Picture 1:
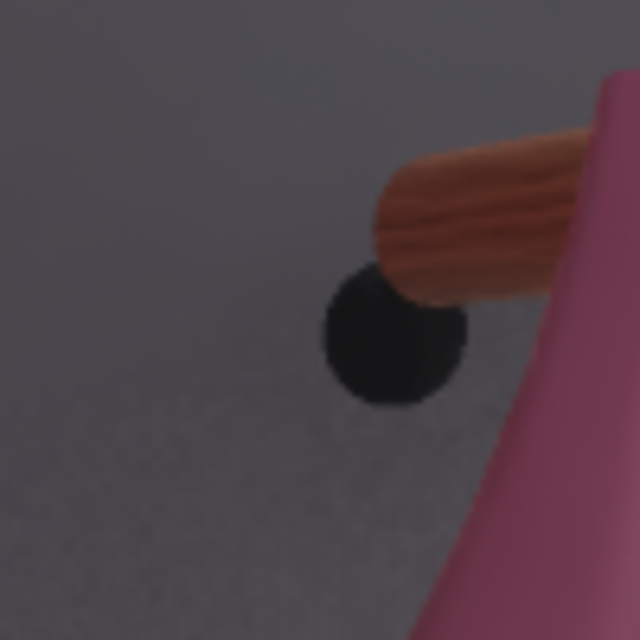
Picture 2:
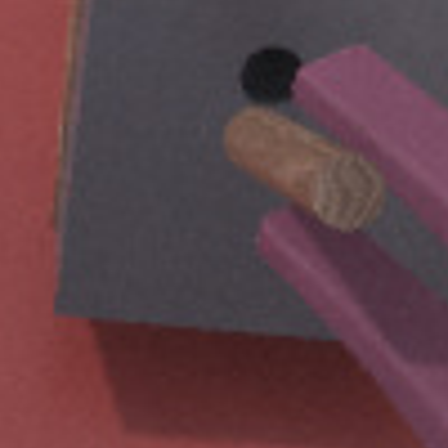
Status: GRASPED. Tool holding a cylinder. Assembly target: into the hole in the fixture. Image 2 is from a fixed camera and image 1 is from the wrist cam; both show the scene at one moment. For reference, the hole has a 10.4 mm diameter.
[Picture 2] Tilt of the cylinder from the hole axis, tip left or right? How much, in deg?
9 deg left

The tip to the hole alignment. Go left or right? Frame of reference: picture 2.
right

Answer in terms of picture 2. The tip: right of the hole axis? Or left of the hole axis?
left

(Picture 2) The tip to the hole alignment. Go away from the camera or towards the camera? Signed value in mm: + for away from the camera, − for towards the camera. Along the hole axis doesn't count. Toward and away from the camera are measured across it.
1

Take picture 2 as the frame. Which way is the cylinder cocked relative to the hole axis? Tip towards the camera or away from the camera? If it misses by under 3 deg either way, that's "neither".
away
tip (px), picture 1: (439, 229)
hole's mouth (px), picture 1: (395, 332)
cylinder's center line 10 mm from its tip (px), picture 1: (513, 219)
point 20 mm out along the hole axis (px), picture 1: (433, 301)
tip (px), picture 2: (255, 139)
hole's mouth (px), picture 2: (272, 77)
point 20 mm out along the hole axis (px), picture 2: (280, 129)
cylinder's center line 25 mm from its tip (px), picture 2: (284, 155)
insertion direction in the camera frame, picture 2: [-0.05, -0.30, 0.95]
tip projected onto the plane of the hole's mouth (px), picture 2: (247, 75)
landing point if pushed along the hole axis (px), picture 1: (393, 273)
